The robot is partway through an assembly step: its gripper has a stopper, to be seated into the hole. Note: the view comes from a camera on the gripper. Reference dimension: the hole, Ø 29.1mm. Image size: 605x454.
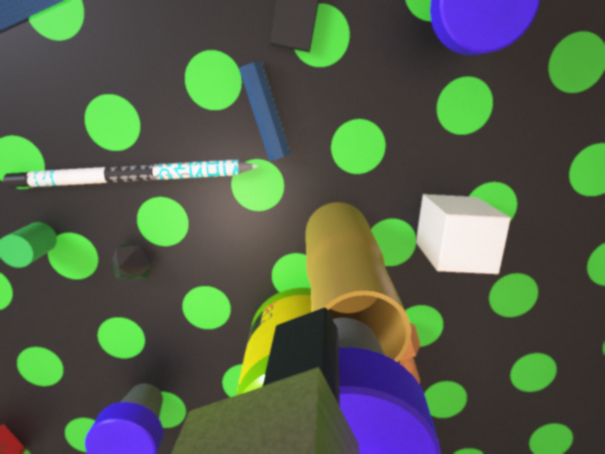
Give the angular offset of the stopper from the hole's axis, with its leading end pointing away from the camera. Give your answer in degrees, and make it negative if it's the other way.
-1

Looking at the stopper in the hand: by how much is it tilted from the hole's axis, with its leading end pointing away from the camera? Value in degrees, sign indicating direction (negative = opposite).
-1

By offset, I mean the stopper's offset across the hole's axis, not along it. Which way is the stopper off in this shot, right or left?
It's off to the left.

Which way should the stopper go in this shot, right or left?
It should go right.

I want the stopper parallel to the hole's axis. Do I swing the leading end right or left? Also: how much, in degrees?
4° left

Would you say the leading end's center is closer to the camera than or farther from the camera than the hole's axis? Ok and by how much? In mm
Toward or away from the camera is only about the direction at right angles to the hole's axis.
1.5 mm closer

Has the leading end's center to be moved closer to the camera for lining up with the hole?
No

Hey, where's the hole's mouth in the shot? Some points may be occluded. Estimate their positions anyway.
(361, 335)

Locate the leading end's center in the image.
(343, 348)

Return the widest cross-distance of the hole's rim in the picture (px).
89

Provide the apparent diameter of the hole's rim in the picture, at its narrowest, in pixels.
77

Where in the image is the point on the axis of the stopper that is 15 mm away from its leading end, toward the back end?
(345, 381)

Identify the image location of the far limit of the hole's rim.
(368, 372)

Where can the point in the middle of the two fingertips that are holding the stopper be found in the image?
(343, 397)

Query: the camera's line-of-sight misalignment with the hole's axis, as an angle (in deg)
33

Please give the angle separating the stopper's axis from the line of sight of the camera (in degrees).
35

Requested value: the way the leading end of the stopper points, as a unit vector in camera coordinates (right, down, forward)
[0.07, -0.33, 0.94]

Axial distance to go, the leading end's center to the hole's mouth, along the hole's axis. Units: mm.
7.5 mm

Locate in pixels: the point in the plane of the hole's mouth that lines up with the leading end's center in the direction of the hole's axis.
(341, 334)

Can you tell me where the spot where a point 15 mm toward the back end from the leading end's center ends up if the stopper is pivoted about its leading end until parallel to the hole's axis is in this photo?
(348, 379)
